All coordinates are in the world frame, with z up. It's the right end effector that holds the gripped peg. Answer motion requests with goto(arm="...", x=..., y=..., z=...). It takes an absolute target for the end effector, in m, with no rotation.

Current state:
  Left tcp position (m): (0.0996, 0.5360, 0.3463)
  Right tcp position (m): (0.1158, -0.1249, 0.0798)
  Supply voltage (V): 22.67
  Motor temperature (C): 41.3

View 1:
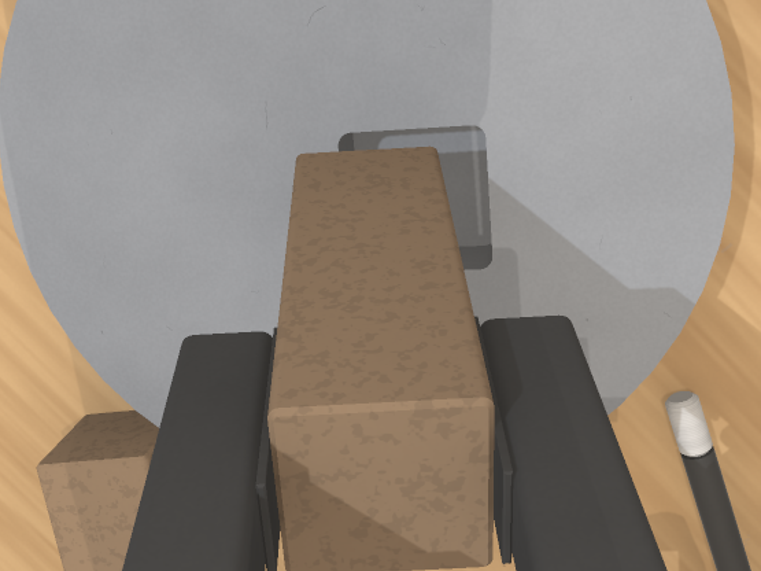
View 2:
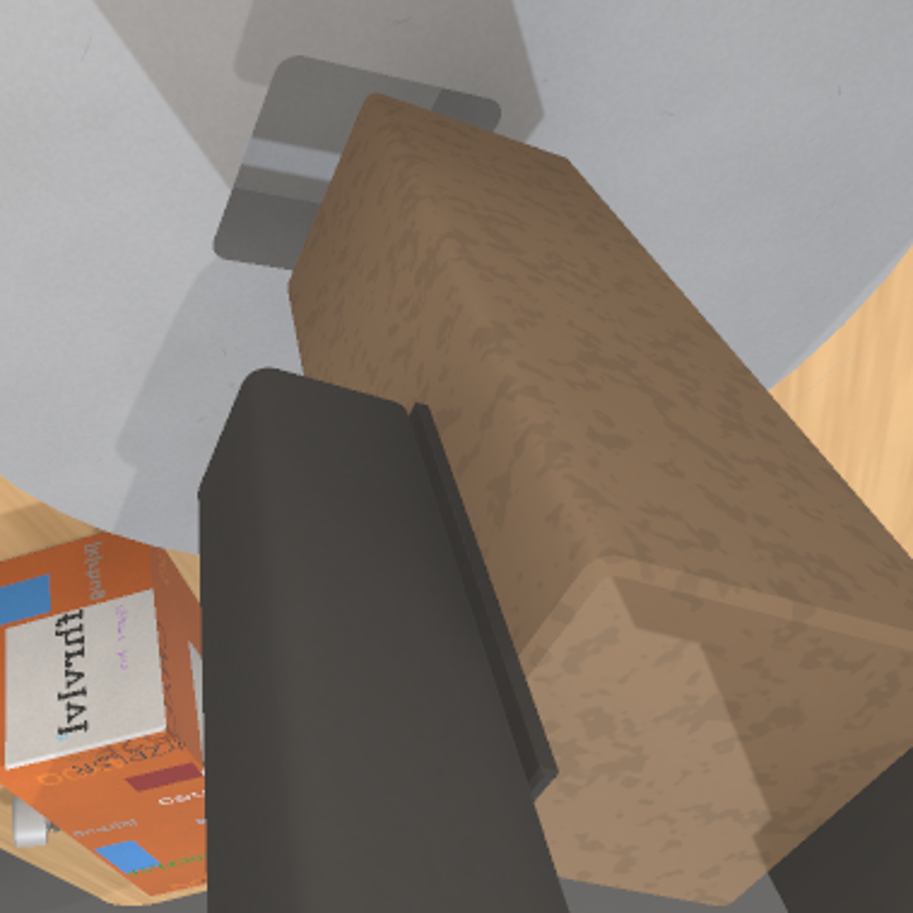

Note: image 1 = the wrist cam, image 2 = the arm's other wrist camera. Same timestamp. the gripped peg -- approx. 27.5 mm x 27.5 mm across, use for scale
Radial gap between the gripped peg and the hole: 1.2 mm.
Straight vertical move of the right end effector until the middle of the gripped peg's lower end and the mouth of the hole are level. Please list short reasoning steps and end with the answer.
Now at (0.1158, -0.1249, 0.0798)
Move by (0.0000, 0.0000, -0.0070)
x: 0.1158 + 0.0000 = 0.1158
y: -0.1249 + 0.0000 = -0.1249
z: 0.0798 - 0.0070 = 0.0728
Final answer: goto(arm="right", x=0.1158, y=-0.1249, z=0.0728)
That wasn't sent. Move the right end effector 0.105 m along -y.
goto(arm="right", x=0.1158, y=-0.2299, z=0.0798)
